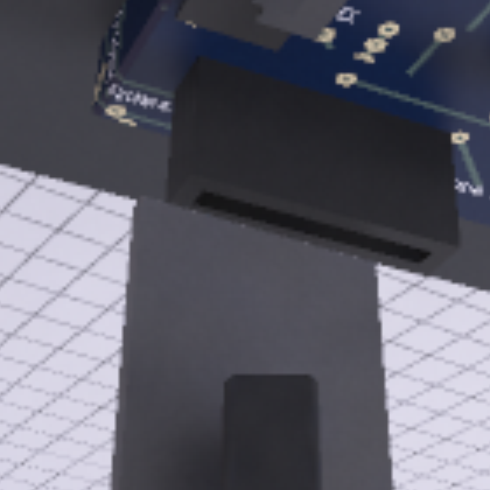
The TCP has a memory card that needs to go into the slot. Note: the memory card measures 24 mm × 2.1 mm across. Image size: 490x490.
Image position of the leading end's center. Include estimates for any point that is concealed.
(258, 234)
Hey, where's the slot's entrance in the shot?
(315, 228)
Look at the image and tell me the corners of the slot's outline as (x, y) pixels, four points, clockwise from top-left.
(202, 190), (432, 252), (419, 263), (192, 203)
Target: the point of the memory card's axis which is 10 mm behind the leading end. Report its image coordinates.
(258, 326)
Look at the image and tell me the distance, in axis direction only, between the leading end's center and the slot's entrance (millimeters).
2 mm
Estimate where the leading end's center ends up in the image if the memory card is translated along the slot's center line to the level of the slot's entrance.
(258, 216)
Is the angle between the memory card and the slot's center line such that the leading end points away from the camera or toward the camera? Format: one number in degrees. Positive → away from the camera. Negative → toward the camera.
6
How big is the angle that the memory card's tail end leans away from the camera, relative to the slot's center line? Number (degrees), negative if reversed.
-6
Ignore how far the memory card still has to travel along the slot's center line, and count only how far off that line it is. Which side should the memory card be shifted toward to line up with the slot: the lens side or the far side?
the far side
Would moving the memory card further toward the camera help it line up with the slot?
No
